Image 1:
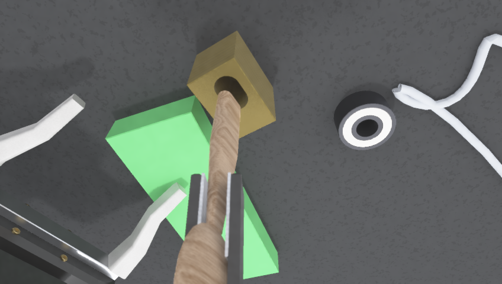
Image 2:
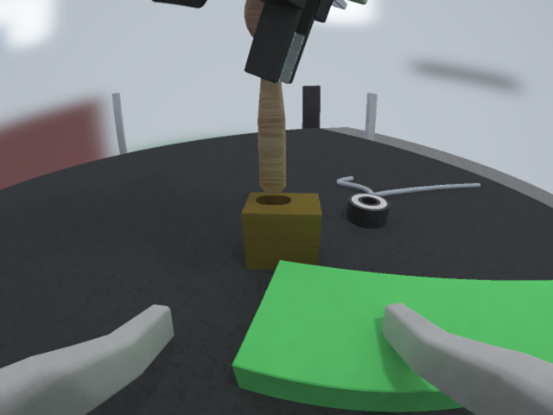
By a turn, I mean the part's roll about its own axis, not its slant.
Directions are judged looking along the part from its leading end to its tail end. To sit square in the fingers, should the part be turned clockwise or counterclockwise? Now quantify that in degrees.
Counterclockwise, 29°

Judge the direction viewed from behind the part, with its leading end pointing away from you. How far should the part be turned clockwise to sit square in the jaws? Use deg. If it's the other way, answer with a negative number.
29

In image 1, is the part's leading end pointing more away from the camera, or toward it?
Away

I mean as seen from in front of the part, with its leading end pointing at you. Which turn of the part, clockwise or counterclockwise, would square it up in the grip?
Counterclockwise
